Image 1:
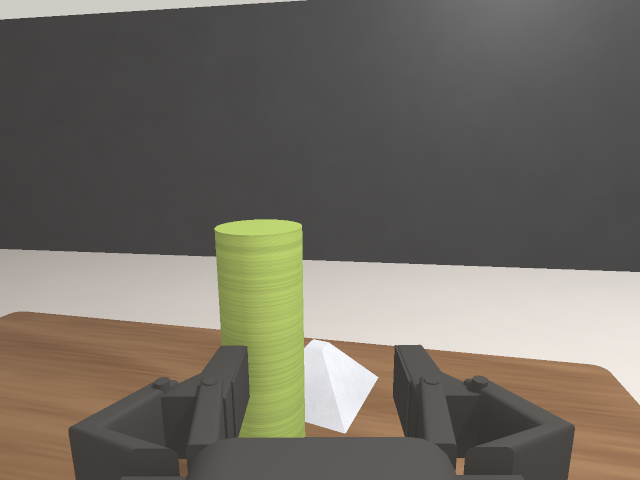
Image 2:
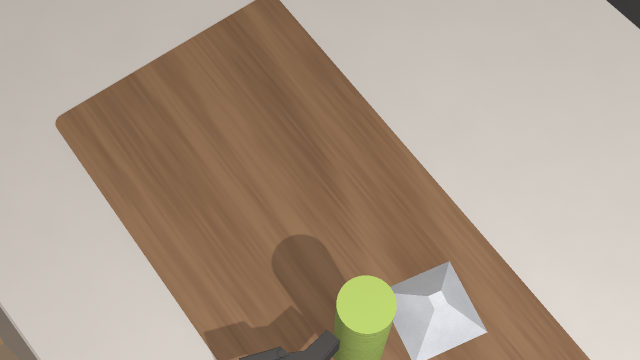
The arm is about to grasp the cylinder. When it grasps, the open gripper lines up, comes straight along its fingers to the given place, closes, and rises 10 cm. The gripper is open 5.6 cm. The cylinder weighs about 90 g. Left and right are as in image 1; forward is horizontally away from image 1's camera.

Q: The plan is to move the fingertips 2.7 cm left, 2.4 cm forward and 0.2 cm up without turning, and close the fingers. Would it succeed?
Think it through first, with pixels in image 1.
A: Open fingertips: (196, 338) and (322, 338)
Their height above the table: 5.6 cm
Way in: clear.
The fingers overlap it by 2.5 cm from their tips.
Width at the pads: 3.4 cm
Once gripped, the pads press on it head-on.
Weight: about 90 g
Center of mass: (263, 350)
The pads can hold that.
Answer: Yes

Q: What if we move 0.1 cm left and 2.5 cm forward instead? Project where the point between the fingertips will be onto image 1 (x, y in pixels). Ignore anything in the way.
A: (318, 341)

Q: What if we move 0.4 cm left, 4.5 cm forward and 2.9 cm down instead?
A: (312, 377)

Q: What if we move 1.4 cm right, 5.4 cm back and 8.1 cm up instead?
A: (387, 162)

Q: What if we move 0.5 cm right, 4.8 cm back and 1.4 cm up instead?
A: (341, 418)

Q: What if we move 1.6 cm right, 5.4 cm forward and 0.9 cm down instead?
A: (352, 333)

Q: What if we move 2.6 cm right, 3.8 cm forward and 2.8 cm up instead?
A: (376, 272)

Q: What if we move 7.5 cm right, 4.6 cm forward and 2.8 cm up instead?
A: (475, 266)

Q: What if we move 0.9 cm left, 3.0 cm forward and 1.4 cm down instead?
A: (301, 365)
